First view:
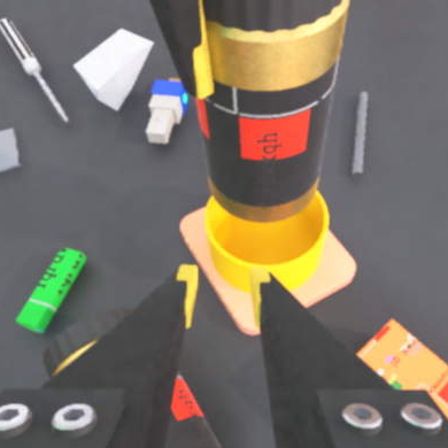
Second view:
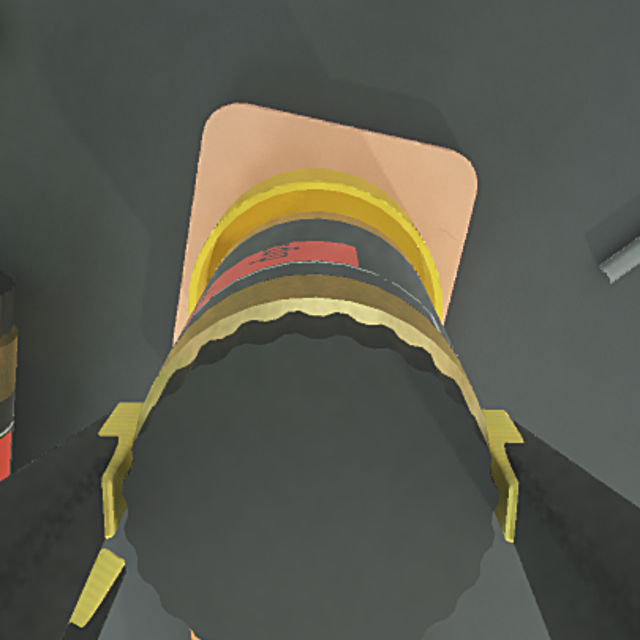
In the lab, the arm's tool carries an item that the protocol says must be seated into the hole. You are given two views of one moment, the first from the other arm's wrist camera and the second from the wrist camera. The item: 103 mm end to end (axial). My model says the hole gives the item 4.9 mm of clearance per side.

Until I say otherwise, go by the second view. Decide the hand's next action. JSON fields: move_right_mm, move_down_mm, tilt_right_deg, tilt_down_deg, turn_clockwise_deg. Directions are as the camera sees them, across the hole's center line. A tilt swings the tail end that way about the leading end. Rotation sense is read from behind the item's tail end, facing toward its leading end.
{"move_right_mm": -0.4, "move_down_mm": 3.1, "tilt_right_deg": 0, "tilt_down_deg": 0, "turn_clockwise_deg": 0}
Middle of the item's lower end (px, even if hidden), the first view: [263, 181]
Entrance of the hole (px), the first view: [266, 215]
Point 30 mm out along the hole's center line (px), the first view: [267, 177]
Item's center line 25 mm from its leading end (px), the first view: [263, 143]
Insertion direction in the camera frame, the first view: [0.01, 0.49, 0.87]
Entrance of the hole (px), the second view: [316, 311]
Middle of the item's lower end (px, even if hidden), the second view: [317, 323]
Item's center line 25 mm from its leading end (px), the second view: [316, 353]
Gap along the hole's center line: 24.2 mm
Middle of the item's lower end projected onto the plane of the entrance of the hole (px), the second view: [317, 299]
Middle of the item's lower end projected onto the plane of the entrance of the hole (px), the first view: [262, 211]
